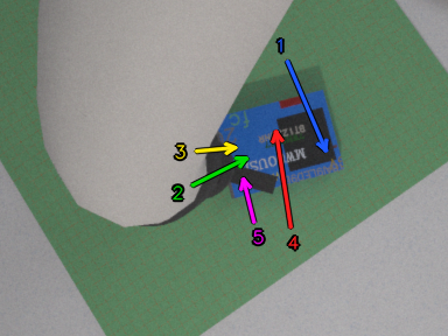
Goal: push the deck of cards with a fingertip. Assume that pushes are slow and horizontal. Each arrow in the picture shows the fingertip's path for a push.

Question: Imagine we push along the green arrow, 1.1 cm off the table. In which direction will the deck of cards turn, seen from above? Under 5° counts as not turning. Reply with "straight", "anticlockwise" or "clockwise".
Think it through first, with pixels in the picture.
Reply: The push goes from [192, 185] to [246, 158].
In the picture, it goes mostly right.
The center of mass is at [277, 143].
The push's line passes through the center of mass.
Pushing right, through the center of mass, slides it with almost no turn.
Answer: straight
